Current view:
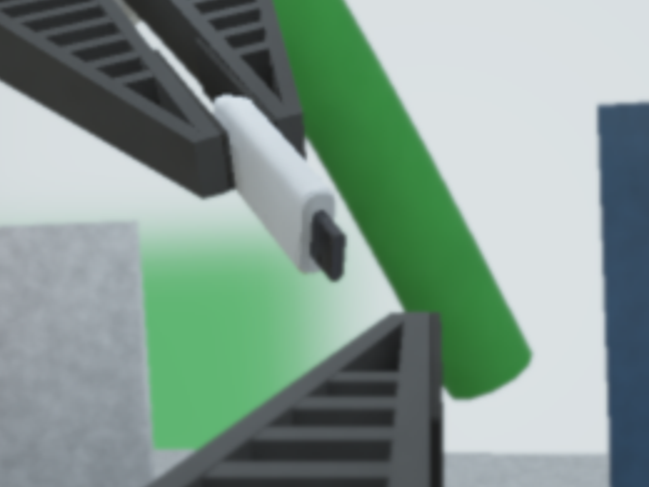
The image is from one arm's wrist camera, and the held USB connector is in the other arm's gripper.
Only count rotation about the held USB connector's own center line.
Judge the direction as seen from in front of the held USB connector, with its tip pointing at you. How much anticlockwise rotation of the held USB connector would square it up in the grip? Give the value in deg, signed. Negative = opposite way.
8
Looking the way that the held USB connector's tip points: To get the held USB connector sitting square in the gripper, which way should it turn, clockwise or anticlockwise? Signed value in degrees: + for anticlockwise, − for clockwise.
-8
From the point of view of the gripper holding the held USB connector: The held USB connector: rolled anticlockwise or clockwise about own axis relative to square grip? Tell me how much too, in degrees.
8° anticlockwise
